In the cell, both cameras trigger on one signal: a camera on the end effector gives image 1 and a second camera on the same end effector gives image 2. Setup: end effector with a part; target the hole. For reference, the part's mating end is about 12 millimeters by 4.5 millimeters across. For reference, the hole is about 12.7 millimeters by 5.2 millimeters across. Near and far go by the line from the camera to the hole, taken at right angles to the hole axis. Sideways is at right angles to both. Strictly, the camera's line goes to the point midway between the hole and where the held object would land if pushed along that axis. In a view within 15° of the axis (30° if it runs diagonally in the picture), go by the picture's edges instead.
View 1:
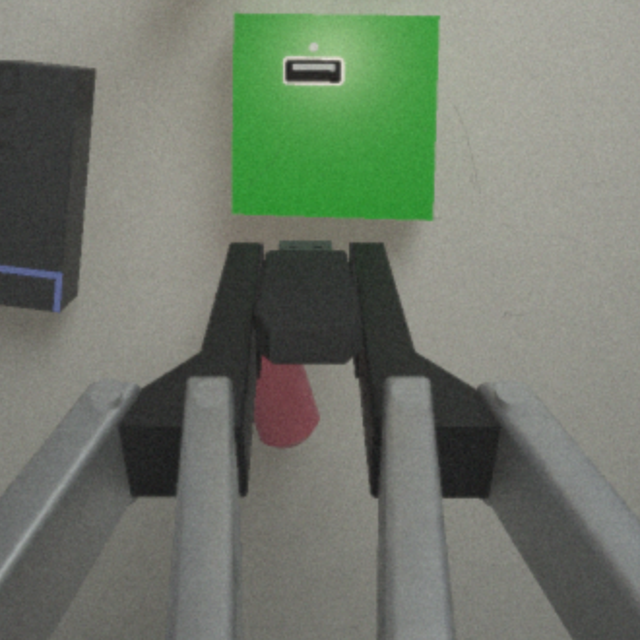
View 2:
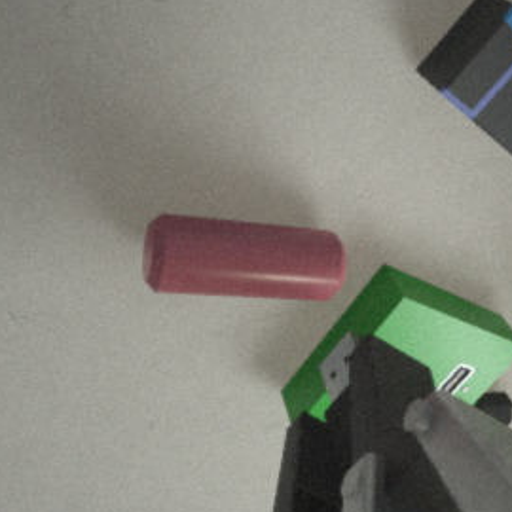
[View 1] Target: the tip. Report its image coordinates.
[305, 249]
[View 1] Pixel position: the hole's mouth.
[313, 71]
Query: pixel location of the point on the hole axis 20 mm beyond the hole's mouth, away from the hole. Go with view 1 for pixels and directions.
[310, 73]
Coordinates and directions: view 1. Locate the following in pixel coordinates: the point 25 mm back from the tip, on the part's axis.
[306, 288]
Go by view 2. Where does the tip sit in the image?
[340, 350]
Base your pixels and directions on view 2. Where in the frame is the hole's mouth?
[451, 384]
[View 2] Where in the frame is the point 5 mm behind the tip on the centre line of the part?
[347, 367]
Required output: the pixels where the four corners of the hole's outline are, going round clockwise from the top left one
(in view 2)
[460, 365], [473, 369], [443, 402], [430, 398]
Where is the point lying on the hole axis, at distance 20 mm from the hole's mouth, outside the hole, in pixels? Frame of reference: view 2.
[488, 445]
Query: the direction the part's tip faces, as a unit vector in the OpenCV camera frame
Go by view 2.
[-0.28, -0.59, 0.76]
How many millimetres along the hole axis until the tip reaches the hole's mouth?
2.4 mm
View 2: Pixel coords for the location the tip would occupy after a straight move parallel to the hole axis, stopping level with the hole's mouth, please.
[337, 343]
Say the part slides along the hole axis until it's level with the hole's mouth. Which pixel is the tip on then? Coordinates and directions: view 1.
[305, 246]
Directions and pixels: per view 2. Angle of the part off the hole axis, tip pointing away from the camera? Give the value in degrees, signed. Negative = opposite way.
-2
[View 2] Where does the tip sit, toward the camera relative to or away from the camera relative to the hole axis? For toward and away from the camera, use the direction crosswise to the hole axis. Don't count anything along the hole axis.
Toward
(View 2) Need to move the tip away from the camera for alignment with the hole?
Yes
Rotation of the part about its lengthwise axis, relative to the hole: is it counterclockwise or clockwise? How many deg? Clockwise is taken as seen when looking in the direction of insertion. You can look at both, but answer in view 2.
2° counterclockwise
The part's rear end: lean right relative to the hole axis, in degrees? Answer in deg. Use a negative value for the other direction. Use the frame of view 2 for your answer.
-2
